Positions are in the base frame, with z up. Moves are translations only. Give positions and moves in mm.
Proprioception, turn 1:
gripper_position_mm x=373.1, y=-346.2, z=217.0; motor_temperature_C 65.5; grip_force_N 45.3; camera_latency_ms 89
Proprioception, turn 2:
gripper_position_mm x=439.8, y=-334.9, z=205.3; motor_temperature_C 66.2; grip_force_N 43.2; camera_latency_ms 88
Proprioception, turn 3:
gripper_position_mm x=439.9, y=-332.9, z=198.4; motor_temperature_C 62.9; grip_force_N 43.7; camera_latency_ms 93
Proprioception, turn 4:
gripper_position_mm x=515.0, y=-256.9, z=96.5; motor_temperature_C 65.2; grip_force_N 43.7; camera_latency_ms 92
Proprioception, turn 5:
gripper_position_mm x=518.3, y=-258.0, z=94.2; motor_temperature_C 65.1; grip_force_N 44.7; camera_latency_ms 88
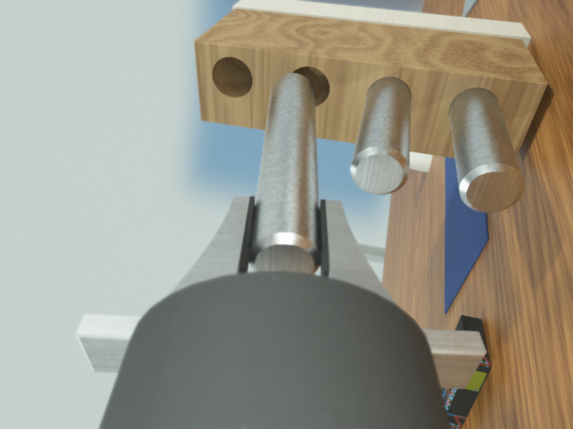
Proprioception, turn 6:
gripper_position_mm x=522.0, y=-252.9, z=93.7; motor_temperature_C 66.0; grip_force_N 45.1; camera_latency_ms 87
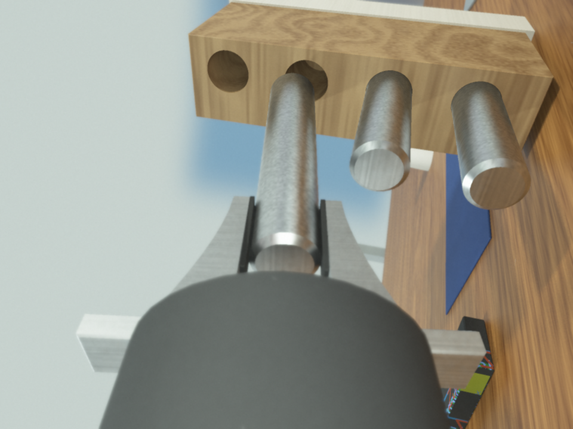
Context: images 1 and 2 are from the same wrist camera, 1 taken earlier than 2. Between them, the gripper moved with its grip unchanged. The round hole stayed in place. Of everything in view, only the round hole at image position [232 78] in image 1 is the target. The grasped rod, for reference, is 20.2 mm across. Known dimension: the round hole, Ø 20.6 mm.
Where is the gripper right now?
x=522.0, y=-252.9, z=93.7
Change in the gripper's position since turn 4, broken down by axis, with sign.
x=7.0, y=4.0, z=-2.8
